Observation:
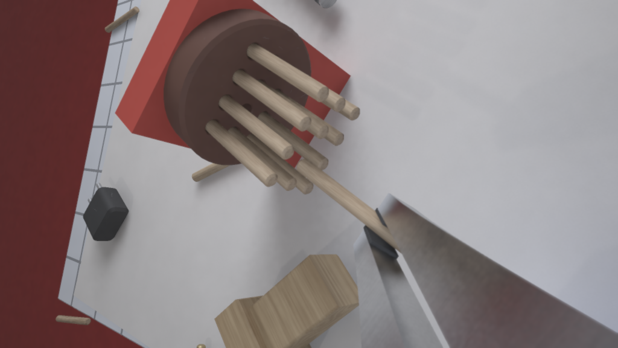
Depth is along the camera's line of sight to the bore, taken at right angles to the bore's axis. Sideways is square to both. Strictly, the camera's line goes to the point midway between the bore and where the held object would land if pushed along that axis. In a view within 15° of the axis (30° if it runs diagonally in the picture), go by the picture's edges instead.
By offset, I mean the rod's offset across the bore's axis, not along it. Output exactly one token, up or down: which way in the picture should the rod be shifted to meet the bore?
up
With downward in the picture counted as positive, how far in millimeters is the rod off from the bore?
+3 mm
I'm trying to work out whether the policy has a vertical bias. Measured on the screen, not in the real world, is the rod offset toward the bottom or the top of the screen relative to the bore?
Bottom
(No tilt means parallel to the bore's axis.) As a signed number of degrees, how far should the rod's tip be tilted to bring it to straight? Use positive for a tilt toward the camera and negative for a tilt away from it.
-4.0°
